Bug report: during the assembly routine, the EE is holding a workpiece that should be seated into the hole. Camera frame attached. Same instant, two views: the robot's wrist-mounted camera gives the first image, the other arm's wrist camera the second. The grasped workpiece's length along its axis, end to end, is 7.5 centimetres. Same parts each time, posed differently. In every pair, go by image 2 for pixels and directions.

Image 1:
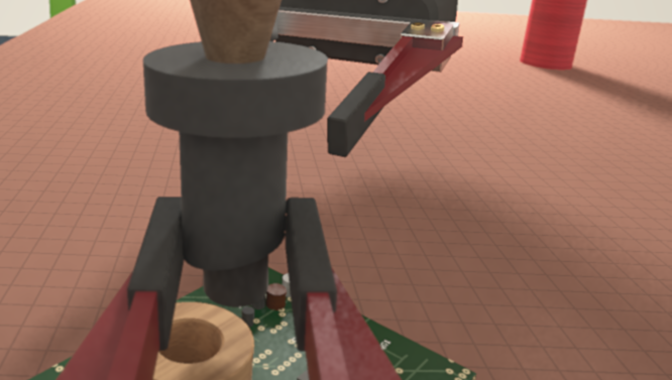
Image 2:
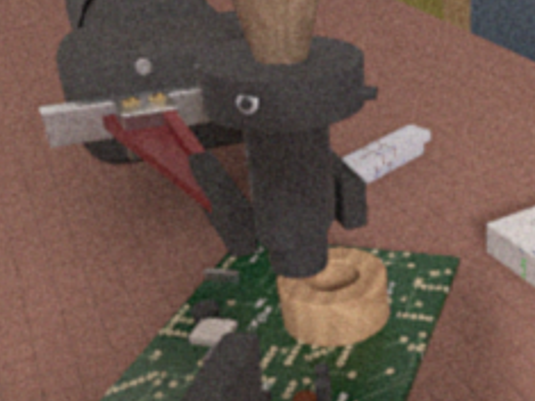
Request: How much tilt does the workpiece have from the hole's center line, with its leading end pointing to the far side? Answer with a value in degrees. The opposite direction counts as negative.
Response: -1
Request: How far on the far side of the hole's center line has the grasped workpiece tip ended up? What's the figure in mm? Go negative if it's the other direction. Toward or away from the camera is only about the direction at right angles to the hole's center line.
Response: -8.9

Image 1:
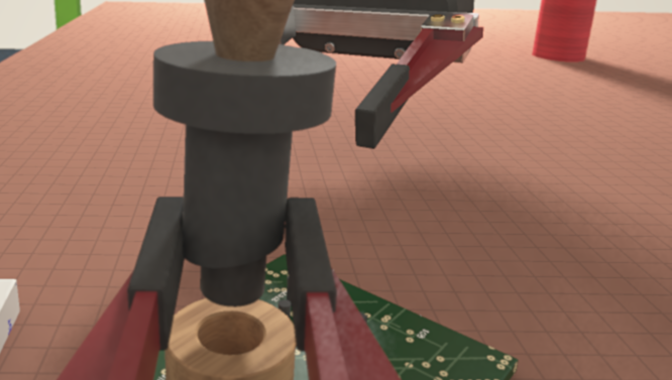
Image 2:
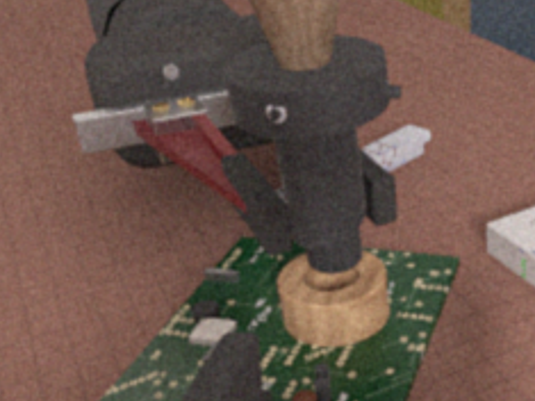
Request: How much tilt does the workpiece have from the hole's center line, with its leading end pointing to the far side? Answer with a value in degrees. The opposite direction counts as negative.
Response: +2
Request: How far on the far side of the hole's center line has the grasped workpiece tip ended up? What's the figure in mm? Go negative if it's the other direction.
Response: -4.8

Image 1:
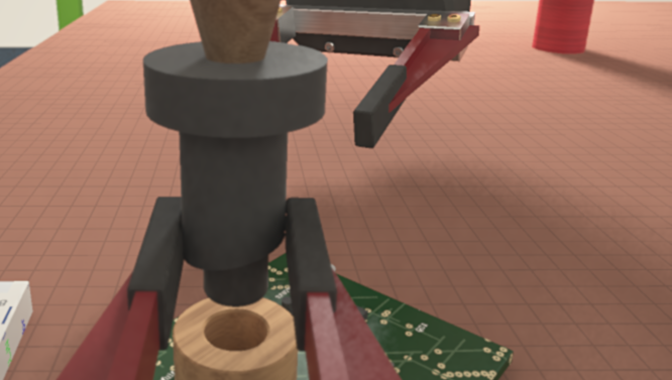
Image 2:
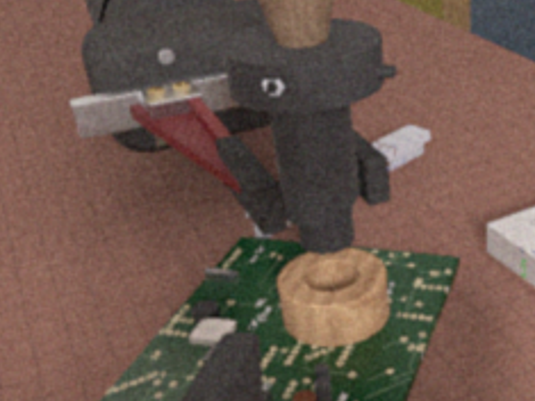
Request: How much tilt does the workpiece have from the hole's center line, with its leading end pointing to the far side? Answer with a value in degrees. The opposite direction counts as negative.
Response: 0
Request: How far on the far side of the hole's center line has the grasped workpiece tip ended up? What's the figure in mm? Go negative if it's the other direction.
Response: 0.0

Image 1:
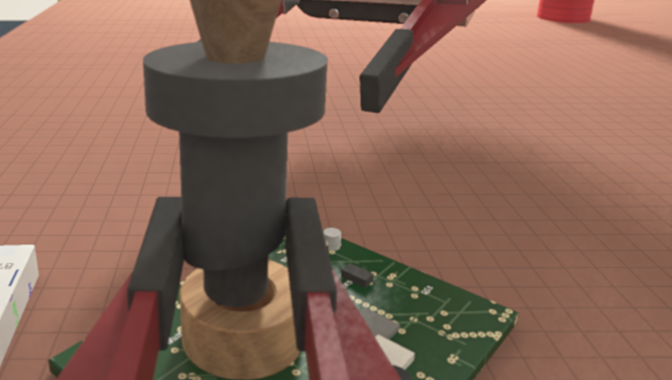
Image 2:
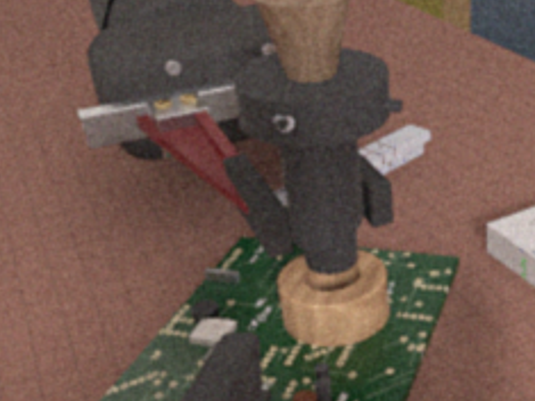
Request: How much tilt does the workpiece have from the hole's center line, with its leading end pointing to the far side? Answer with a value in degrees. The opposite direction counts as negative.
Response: +2
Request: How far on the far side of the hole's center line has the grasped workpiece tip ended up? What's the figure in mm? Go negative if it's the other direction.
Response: +3.6
